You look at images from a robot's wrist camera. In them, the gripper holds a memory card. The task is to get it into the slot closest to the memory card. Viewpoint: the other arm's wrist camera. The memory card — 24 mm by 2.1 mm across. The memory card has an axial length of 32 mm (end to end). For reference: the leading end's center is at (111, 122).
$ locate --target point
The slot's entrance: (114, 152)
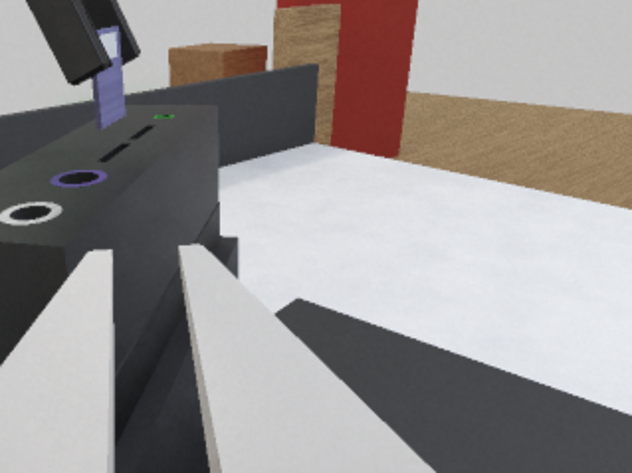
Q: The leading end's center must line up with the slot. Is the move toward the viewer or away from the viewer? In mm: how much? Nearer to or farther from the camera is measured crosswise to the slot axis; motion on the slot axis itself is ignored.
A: Unclear from this view: probably between 10.0 mm toward and 3.0 mm away. I'd look again from closer, or from another side.
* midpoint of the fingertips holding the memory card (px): (108, 70)
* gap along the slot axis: 11.2 mm
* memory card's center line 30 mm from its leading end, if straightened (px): (104, 35)
